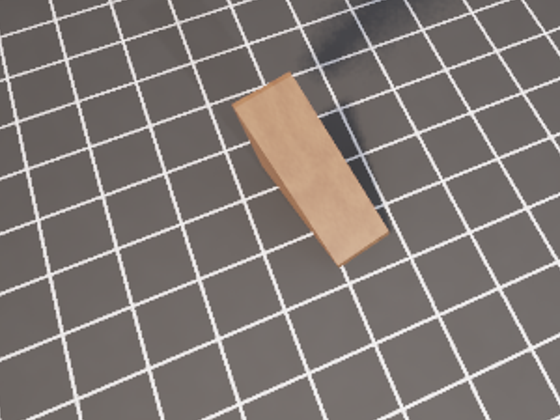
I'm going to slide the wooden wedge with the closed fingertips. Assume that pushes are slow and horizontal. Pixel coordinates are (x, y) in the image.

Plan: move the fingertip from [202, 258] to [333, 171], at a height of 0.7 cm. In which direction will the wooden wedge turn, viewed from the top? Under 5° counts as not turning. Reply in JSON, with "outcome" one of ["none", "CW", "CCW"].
{"outcome": "CCW"}
